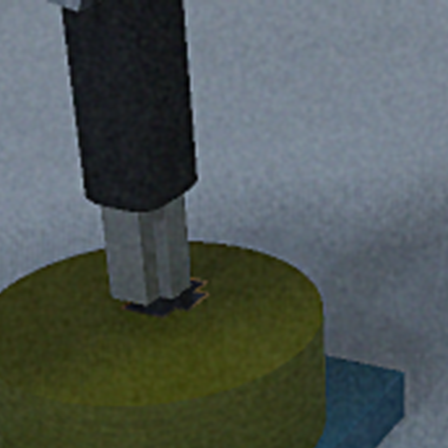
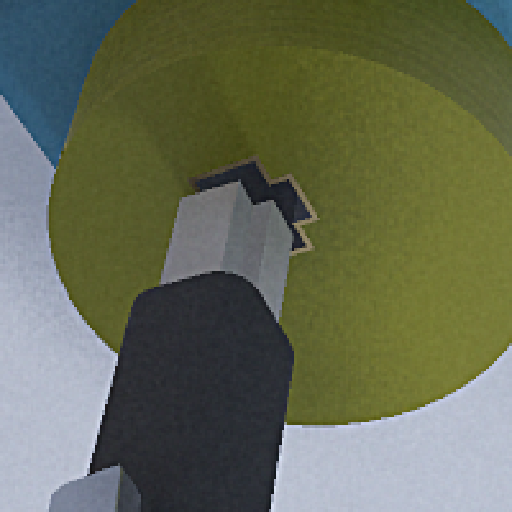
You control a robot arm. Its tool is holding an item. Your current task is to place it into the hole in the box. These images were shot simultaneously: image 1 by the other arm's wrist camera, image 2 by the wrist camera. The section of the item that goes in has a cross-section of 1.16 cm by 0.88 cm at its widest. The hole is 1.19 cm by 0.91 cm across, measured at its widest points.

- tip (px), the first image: (151, 286)
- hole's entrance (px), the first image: (164, 295)
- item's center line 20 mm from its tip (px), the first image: (138, 157)
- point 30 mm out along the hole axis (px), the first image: (144, 96)
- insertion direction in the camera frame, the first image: [0.07, 0.78, 0.62]
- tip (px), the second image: (235, 230)
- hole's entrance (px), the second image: (251, 214)
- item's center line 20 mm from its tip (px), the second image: (206, 367)
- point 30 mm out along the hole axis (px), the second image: (209, 428)
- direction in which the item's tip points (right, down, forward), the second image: [0.13, -0.73, 0.67]
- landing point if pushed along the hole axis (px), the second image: (236, 222)
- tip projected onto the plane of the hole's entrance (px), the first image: (152, 294)
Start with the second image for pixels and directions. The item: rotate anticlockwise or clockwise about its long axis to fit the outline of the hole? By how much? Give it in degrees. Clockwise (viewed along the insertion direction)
2 degrees anticlockwise
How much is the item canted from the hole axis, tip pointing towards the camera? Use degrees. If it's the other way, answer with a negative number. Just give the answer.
0
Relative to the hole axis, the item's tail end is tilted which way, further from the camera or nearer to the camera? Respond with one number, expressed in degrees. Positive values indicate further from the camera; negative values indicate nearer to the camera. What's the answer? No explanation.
0
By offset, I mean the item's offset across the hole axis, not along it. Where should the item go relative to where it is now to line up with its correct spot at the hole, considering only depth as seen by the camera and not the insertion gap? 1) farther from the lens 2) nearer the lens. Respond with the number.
2
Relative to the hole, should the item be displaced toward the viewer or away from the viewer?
Toward the viewer
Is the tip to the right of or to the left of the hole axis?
left
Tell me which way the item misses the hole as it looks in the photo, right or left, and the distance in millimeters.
Left, 1.3 millimeters
